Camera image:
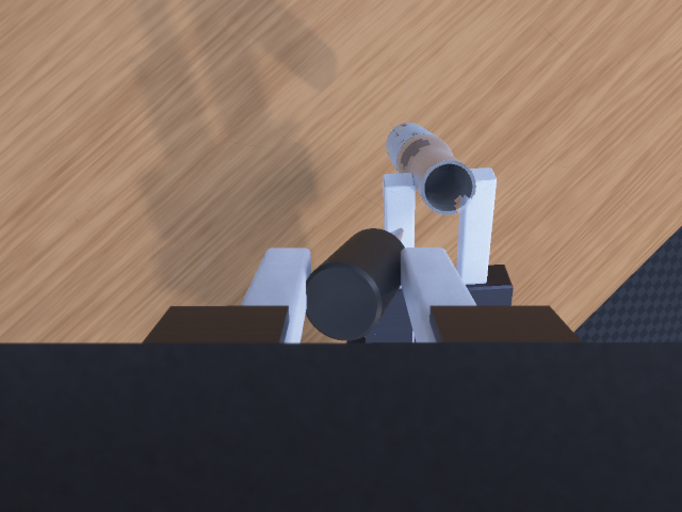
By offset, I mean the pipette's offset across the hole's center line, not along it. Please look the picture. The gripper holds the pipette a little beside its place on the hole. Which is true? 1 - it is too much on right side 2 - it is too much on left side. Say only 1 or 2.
2
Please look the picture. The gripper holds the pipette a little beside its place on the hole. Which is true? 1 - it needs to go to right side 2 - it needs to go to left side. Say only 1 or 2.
1
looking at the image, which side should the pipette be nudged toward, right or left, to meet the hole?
right
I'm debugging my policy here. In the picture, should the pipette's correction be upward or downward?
Upward
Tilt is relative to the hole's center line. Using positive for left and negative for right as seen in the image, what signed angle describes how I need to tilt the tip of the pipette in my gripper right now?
16°
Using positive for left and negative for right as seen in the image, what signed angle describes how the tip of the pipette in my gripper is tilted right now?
-16°
